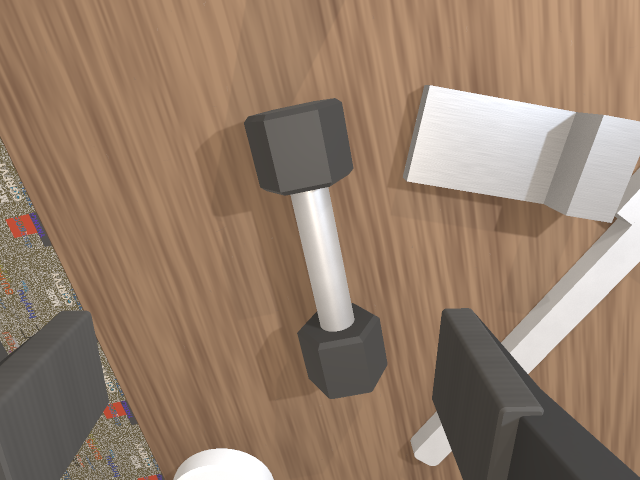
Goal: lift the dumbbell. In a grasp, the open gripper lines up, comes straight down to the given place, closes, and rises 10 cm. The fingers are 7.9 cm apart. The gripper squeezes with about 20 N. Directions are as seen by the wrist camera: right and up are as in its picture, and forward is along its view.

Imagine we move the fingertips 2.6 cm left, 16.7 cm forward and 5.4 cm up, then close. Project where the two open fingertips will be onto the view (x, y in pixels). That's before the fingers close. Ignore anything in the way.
(197, 199) and (323, 198)

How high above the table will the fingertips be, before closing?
2.3 cm

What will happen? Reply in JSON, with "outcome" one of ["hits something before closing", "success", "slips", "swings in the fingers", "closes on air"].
{"outcome": "hits something before closing"}

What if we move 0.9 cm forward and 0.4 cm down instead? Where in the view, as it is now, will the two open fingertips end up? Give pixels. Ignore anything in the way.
(117, 366) and (425, 363)

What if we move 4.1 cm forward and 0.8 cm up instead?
(165, 299) and (402, 298)

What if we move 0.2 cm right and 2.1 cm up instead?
(109, 269) and (444, 267)

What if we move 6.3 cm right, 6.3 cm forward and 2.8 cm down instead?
(351, 386) and (556, 384)
